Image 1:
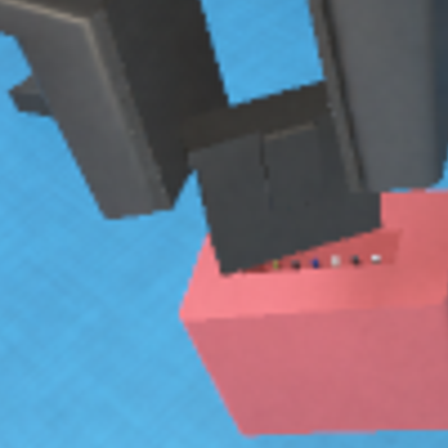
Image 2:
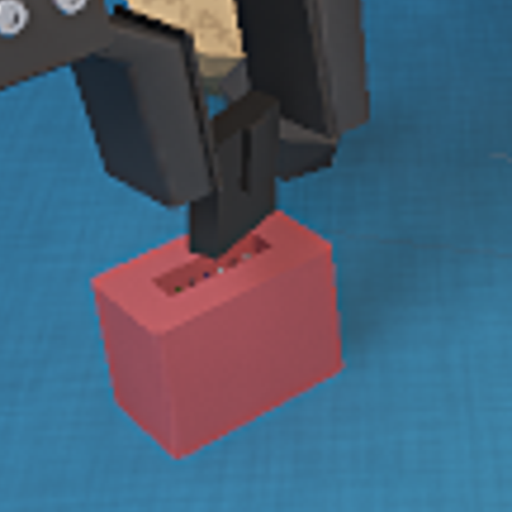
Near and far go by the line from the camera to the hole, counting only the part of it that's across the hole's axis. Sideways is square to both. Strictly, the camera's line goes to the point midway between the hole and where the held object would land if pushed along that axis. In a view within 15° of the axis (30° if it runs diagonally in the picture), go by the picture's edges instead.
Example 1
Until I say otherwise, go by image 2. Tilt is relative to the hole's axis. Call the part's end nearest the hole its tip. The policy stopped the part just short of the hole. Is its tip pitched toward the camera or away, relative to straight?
Its tip is pitched toward the camera.
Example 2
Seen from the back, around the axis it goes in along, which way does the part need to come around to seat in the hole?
Clockwise
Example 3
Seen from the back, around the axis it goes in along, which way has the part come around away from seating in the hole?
Counterclockwise
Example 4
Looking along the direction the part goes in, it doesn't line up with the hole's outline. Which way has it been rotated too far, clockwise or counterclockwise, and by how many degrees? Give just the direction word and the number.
counterclockwise 27.3
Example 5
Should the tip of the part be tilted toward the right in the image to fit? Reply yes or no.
yes
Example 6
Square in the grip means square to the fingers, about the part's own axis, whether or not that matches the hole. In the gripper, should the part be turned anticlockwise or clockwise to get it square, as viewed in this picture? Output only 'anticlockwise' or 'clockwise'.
clockwise
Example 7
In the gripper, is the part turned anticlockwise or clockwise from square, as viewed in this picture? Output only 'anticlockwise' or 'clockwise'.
anticlockwise
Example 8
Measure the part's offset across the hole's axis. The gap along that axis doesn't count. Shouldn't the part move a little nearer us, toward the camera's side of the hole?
No
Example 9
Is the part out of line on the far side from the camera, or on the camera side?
On the camera side, 5.4 mm.
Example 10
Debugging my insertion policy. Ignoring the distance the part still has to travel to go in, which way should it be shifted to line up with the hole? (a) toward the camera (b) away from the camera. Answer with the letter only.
b
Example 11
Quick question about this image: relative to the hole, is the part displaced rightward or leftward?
It's displaced rightward.
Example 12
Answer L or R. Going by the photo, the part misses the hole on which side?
R
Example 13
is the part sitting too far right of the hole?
yes
